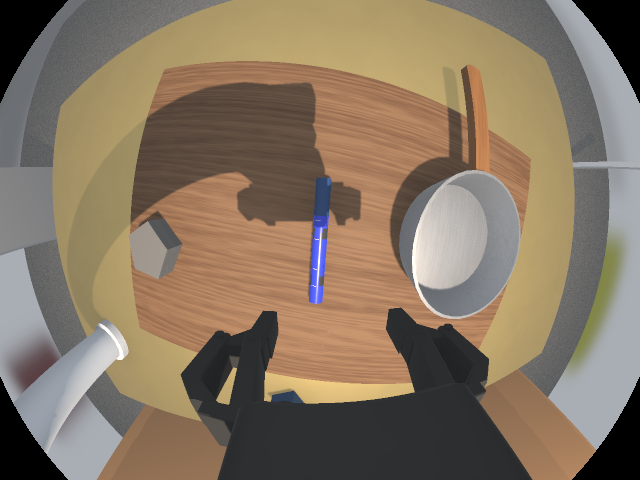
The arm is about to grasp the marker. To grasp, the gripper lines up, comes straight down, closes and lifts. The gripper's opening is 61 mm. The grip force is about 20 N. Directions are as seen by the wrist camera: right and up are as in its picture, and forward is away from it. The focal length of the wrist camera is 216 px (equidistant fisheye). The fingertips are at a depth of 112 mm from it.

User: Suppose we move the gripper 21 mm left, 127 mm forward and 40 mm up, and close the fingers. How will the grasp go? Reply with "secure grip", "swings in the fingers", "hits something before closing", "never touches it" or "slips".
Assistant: secure grip

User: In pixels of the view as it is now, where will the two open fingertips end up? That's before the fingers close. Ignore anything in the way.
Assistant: (280, 244) and (334, 244)

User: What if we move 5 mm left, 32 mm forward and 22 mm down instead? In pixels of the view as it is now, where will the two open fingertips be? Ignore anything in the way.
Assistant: (280, 333) and (365, 331)

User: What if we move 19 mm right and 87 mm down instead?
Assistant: (314, 428) and (398, 419)
